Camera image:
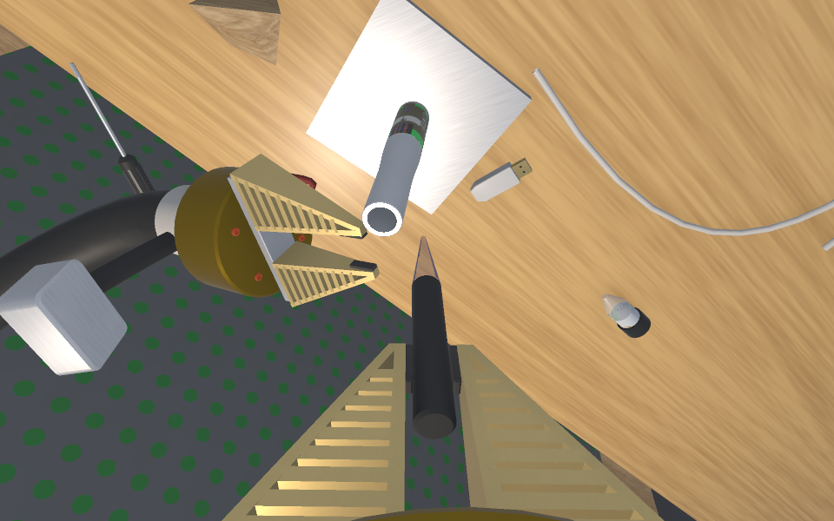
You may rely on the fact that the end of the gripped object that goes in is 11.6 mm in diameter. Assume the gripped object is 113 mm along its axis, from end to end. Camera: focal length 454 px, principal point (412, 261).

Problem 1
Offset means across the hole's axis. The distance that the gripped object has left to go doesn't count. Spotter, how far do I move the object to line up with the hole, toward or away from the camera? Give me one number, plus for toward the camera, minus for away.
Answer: -5.2 mm
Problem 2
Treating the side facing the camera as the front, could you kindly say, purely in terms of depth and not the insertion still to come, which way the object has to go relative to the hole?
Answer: Toward the back
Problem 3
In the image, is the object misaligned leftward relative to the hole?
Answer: No
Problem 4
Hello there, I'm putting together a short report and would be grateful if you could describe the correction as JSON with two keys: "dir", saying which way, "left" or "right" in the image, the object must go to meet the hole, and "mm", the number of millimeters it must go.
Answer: {"dir": "left", "mm": 22.0}
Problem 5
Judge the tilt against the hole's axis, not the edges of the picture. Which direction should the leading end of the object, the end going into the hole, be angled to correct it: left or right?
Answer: right
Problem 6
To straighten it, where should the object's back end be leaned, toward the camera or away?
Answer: It should be leaned away from the camera.
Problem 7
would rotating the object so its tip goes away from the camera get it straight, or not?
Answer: no
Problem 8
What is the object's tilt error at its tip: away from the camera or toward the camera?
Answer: The tip is off by 10° away from the camera.
